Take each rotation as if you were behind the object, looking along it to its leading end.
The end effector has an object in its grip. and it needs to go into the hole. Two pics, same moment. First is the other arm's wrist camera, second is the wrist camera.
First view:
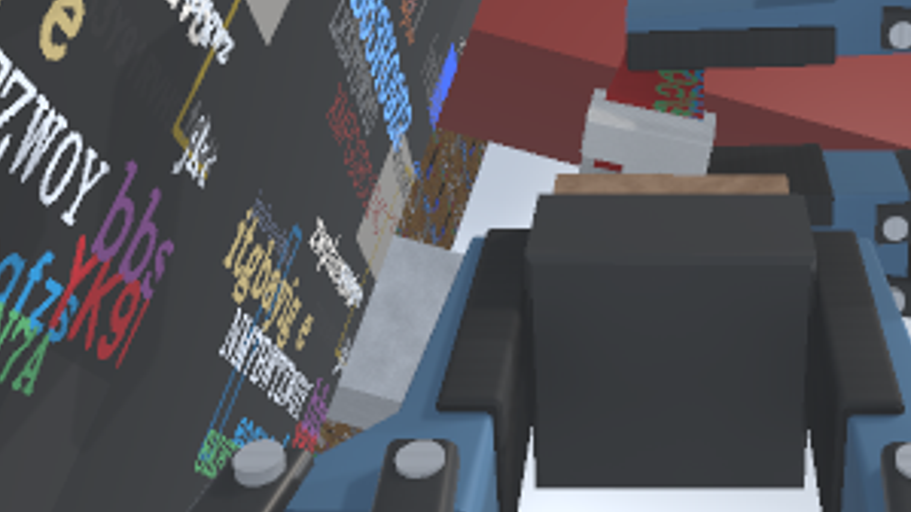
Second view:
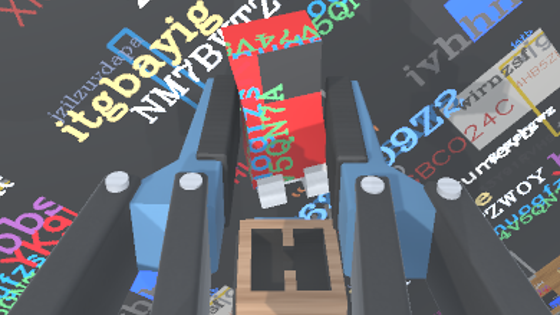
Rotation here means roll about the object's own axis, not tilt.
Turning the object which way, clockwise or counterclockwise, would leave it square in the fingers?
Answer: Clockwise

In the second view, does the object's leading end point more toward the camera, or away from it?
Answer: Away
